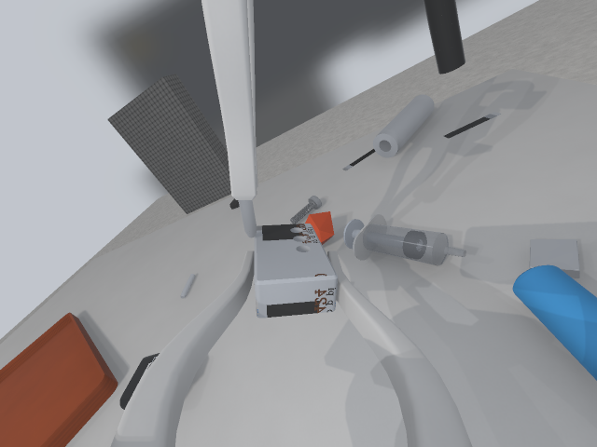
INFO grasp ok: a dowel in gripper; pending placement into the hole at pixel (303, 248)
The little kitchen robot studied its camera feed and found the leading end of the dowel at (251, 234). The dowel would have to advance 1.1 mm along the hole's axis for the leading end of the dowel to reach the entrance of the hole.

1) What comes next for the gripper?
Tilt the dowel's back end 2.7° right and 21.2° farther from the camera, pivoting on its tip. Shift the dowel 23.3 mm right and 13.7 mm closer to the camera. Then slide it straight in.
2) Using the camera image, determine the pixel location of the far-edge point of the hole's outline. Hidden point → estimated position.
(302, 245)
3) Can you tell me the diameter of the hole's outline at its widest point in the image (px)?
15 px
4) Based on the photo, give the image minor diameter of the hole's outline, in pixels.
7 px
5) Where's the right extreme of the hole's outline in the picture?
(310, 248)
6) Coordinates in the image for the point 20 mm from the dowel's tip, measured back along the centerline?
(245, 202)
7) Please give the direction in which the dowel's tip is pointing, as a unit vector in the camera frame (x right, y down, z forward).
[0.03, 0.71, 0.70]
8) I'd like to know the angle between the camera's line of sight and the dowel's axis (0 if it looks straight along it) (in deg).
44.7°
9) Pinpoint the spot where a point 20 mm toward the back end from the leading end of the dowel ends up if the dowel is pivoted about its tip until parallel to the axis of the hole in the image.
(249, 194)
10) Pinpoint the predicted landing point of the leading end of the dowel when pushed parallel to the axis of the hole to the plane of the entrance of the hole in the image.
(252, 236)
